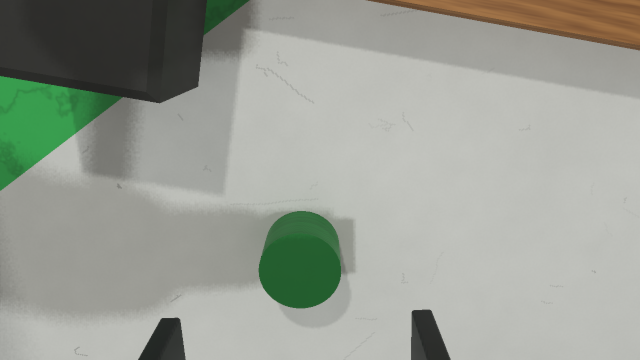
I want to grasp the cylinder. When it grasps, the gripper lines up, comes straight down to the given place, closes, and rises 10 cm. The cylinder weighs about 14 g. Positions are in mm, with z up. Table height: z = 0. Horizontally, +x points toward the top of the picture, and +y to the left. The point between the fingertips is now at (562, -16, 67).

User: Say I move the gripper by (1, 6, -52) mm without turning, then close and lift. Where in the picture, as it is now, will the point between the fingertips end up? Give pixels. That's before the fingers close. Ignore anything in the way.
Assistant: (289, 260)

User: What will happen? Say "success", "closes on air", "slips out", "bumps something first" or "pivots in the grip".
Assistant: success

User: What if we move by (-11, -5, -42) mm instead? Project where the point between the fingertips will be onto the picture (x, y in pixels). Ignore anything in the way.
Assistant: (317, 305)

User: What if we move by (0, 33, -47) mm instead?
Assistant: (215, 269)

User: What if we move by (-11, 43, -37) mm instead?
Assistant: (182, 311)

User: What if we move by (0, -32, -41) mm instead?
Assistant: (393, 278)

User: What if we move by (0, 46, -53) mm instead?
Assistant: (184, 263)
